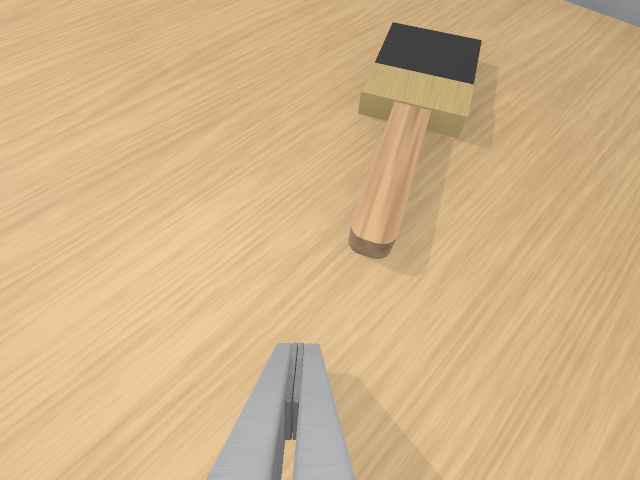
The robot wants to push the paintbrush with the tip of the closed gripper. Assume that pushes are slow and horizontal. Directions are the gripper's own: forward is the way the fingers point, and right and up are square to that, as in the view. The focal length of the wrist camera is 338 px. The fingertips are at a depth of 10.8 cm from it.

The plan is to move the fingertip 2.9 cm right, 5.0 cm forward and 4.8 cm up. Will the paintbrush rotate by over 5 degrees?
No
